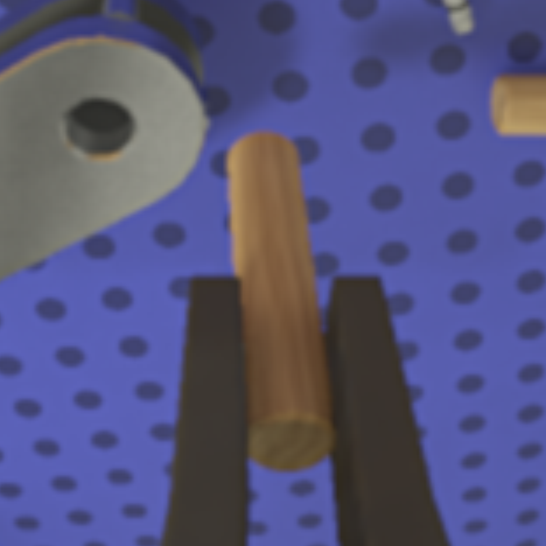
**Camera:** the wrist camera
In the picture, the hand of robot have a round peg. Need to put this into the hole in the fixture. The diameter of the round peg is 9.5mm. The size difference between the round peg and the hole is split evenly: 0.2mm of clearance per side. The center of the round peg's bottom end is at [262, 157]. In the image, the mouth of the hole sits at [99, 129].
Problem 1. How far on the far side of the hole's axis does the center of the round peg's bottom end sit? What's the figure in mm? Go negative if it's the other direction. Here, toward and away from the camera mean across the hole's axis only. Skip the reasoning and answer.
0

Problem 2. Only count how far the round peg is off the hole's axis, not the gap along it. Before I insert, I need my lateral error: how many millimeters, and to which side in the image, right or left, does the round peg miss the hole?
23 mm, right

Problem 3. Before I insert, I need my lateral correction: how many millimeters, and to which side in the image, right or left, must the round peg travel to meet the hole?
23 mm, left

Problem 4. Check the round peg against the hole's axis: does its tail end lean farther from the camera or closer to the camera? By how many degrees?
0°

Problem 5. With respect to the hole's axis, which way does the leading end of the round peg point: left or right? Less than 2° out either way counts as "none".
none
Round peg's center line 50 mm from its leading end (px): [290, 444]
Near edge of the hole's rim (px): [97, 100]
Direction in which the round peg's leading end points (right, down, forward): [0.00, -0.64, 0.77]

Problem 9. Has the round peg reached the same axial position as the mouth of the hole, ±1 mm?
No
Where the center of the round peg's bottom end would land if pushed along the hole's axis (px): [260, 130]
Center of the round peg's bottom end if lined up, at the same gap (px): [96, 157]
